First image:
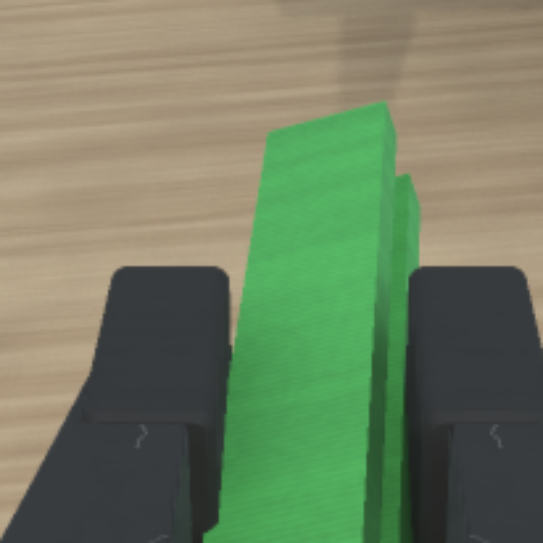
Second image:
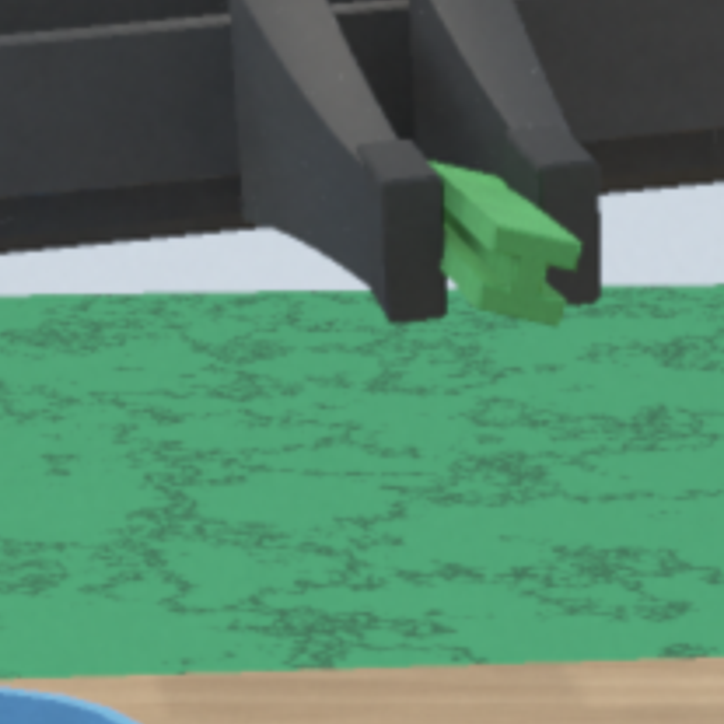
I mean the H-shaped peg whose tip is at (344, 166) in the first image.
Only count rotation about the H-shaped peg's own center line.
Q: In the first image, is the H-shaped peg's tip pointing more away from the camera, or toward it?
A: away
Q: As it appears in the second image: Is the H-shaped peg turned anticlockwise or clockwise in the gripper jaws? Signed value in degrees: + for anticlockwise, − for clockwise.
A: -18
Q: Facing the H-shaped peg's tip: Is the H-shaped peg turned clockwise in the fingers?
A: yes
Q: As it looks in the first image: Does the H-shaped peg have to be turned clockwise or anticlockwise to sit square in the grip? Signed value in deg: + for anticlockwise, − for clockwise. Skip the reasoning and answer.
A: -18
